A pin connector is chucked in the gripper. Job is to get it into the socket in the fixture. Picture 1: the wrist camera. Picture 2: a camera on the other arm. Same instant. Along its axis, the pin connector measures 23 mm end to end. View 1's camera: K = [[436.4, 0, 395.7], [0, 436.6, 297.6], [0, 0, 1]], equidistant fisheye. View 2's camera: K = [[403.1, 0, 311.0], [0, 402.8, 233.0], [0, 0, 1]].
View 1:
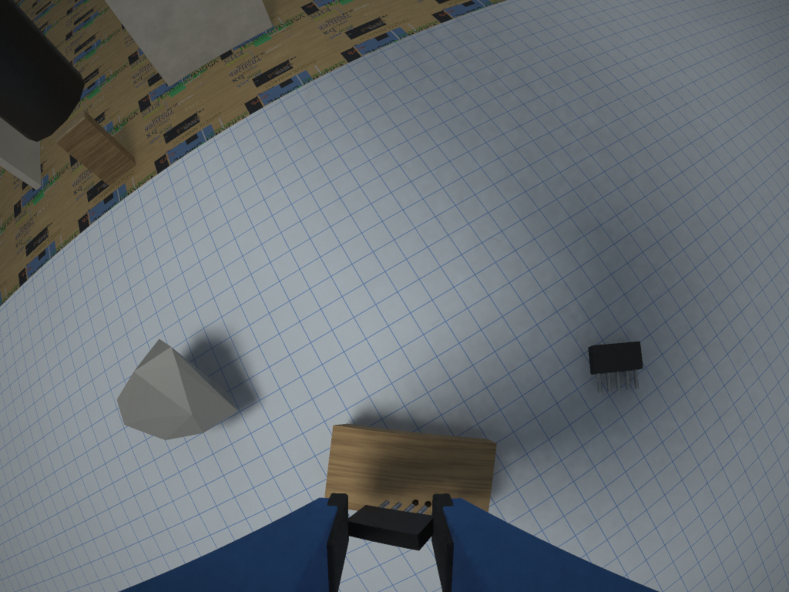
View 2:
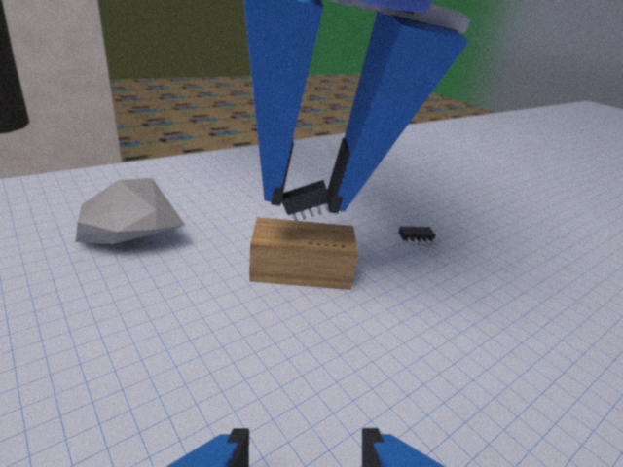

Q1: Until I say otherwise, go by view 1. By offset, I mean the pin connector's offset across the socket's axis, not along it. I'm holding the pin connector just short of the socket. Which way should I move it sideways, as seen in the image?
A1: Right.

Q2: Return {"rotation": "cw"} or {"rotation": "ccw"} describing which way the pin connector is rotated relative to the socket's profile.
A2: {"rotation": "ccw"}

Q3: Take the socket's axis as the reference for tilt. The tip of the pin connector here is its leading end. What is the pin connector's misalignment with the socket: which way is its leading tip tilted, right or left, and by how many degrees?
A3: Right, 23.0 degrees

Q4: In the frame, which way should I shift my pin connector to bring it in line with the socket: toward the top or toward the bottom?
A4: bottom

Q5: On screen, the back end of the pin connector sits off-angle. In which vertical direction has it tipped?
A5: Down

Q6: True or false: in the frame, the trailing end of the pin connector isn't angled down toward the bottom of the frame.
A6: False

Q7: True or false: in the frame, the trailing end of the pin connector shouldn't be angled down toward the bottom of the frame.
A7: True
